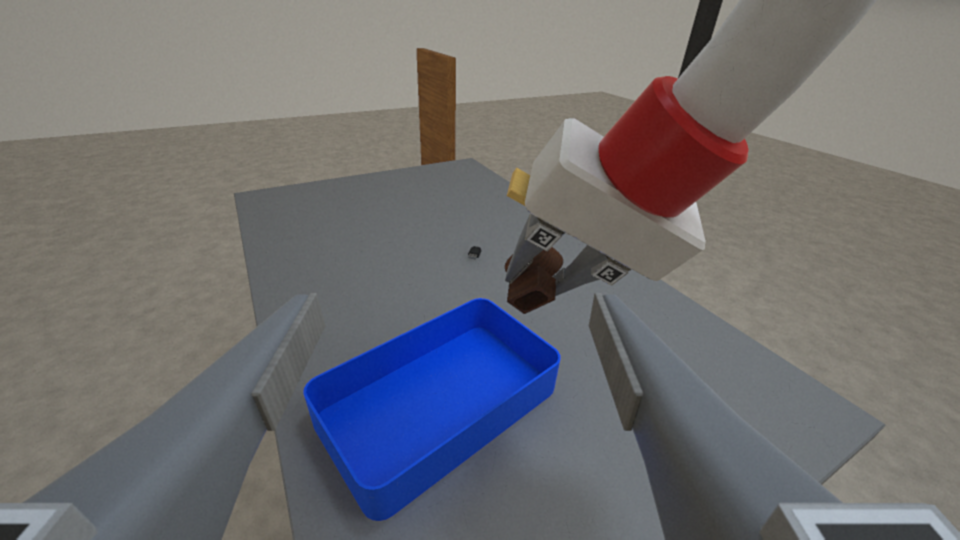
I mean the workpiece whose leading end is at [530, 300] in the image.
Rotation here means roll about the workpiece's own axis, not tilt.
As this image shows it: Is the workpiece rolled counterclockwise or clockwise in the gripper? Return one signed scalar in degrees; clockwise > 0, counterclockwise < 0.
16

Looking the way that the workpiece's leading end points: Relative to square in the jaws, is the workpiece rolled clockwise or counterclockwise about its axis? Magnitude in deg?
counterclockwise, 16 degrees
